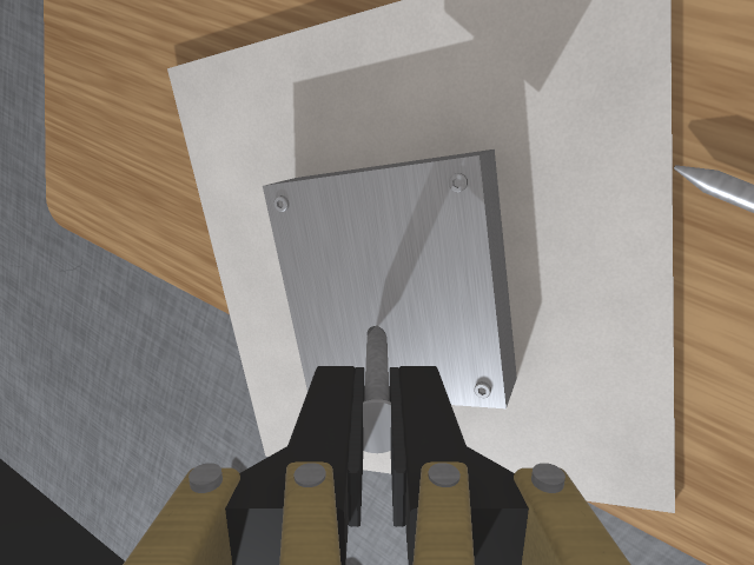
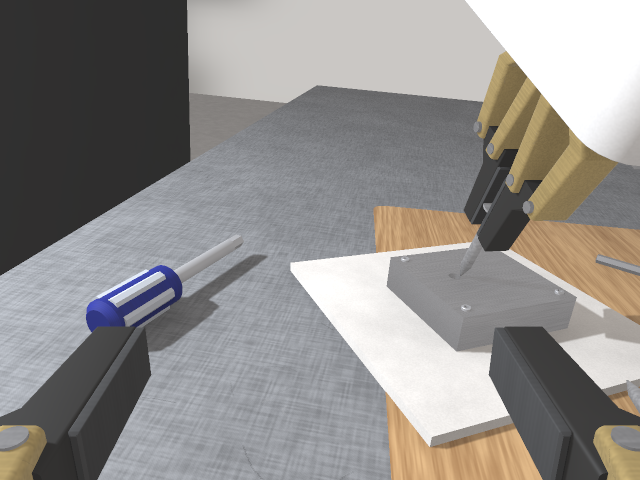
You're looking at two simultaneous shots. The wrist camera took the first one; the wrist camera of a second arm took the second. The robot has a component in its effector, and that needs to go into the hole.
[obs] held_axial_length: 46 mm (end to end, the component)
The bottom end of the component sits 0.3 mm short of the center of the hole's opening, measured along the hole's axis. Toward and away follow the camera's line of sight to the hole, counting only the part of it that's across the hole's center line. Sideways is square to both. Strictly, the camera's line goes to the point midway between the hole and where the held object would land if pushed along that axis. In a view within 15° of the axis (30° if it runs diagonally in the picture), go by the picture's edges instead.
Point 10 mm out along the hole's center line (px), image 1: (361,351)
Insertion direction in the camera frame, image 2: [-0.07, 0.92, 0.39]
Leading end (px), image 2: (460,275)
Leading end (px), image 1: (376,326)
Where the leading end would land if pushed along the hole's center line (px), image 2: (460,276)

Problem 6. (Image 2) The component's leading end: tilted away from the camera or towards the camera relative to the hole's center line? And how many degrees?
Away, 21°

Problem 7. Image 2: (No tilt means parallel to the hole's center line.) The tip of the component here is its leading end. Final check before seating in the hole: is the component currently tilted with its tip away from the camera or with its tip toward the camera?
It is tilted with its tip 21° away from the camera.

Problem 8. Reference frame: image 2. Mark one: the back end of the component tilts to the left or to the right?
right

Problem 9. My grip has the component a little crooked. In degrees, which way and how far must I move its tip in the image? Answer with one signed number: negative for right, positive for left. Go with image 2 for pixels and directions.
-12°

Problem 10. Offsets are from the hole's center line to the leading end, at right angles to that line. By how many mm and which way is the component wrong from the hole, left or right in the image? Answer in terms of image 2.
2.7 mm right
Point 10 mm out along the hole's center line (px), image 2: (458,257)

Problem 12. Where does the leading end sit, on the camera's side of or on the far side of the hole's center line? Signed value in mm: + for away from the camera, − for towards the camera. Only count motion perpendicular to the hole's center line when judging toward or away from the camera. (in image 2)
1.4
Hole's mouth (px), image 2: (454,276)
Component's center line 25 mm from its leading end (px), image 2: (479,240)
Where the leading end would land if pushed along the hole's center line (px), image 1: (377,326)
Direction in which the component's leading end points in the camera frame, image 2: [-0.15, 0.68, 0.72]
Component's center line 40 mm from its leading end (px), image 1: (376,409)
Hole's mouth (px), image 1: (376,335)

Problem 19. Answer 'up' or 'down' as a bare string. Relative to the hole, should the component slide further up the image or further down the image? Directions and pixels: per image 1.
down

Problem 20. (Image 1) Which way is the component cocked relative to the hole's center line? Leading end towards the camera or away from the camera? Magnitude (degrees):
Away, 15°

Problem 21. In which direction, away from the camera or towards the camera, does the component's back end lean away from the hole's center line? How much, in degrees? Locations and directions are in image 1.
Towards, 15°
